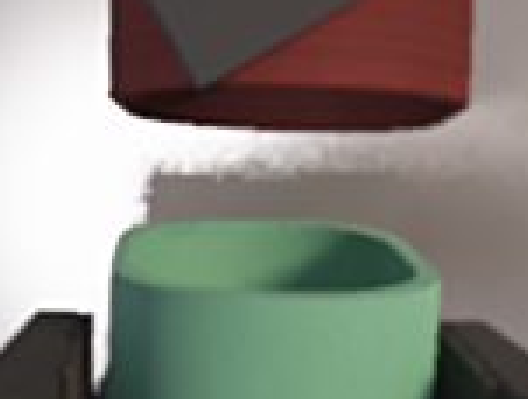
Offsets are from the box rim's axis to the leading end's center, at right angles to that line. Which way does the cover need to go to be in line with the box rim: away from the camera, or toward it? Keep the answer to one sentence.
It needs to go toward the camera.

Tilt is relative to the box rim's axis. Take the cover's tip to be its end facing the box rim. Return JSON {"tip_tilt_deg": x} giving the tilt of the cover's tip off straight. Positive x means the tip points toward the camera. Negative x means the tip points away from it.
{"tip_tilt_deg": 9.4}

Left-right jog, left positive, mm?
1.0 mm

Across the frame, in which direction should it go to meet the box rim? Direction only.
left
